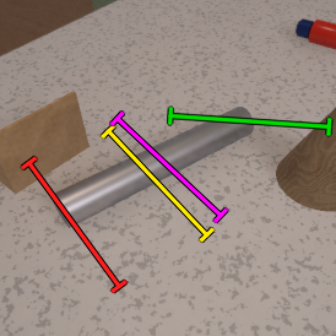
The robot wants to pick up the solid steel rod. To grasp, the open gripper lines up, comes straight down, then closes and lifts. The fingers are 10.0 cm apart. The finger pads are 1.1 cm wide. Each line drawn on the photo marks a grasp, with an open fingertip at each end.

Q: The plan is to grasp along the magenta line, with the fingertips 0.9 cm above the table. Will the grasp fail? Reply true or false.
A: false
